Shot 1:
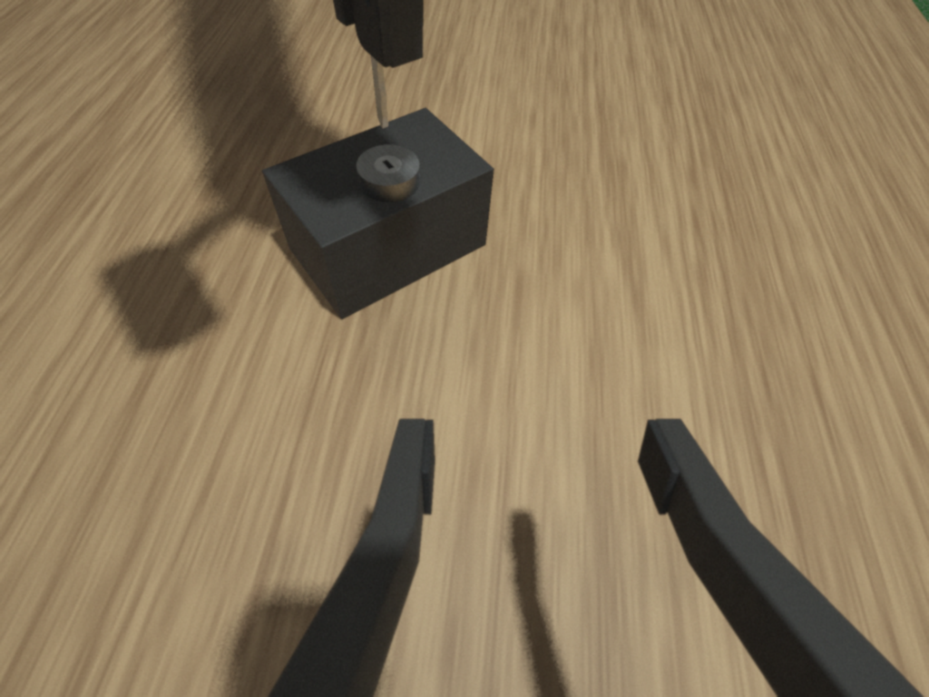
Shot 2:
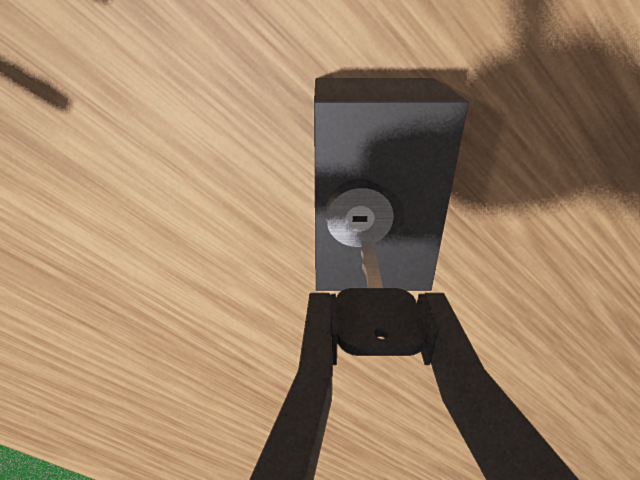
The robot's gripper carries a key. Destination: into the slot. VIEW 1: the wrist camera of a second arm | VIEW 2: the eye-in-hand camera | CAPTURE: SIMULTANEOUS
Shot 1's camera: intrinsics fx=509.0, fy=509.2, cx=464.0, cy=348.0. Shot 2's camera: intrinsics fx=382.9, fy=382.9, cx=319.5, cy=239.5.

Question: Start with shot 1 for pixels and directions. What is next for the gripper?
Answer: It's lined up and straight, so push it straight in.

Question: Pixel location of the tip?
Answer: [384, 126]

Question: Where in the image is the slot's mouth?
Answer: [388, 164]

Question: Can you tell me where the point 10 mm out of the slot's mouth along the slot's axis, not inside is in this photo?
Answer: [386, 145]

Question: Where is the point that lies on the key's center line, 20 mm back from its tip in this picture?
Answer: [379, 79]

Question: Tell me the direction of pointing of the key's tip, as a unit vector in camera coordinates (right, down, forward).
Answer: [-0.04, 0.53, 0.84]

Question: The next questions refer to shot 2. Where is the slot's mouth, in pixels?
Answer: [359, 219]

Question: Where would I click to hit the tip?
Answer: [364, 243]

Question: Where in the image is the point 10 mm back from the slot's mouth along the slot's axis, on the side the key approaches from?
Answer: [362, 231]

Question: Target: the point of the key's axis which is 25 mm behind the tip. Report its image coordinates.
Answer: [371, 285]

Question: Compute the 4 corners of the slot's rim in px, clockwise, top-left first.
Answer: [352, 216], [367, 216], [367, 221], [352, 221]

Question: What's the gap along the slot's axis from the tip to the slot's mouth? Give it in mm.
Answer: 19 mm

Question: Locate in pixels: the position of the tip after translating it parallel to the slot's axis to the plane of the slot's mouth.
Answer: [359, 219]

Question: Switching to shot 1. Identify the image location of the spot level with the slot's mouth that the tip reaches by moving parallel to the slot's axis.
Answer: [388, 164]
